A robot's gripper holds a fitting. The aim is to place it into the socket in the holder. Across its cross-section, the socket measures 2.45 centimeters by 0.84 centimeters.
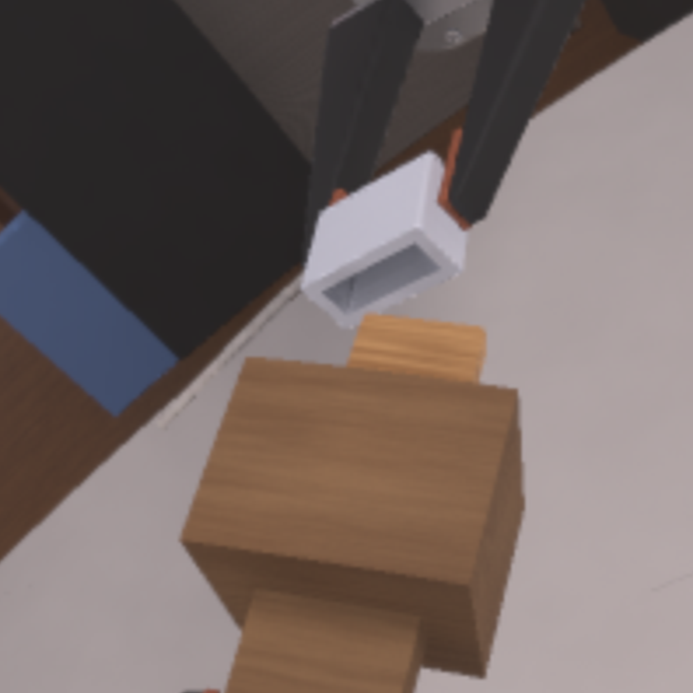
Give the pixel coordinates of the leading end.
(426, 328)
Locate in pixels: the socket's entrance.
(379, 280)
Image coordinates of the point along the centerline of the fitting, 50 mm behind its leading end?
(350, 583)
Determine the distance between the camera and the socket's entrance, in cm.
23.1 cm
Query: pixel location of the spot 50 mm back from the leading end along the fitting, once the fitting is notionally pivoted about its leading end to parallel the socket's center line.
(393, 568)
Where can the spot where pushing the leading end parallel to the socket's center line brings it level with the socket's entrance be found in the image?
(442, 220)
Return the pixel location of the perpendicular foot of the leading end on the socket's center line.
(359, 388)
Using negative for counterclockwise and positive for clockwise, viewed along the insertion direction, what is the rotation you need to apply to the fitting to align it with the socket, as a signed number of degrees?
-33°
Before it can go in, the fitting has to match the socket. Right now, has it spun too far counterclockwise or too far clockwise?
clockwise
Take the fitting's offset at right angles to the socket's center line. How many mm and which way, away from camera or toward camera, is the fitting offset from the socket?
18.6 mm toward the camera.
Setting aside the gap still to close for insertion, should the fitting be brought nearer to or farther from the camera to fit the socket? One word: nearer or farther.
farther
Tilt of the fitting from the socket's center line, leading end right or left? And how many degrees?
Right, 7 degrees
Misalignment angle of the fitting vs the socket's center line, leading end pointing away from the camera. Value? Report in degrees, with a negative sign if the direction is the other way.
-9
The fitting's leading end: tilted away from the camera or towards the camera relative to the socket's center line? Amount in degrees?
Towards, 9 degrees
